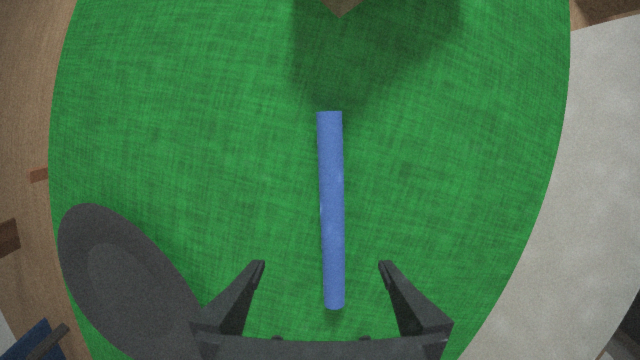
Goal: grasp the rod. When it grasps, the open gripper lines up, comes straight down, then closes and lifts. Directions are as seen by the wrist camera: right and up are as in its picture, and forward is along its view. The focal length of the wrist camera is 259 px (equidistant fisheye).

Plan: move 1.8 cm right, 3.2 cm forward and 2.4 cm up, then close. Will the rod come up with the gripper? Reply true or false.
false

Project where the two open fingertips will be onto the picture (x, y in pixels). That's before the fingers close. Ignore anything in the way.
(293, 223) and (391, 223)

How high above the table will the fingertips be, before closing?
1.8 cm
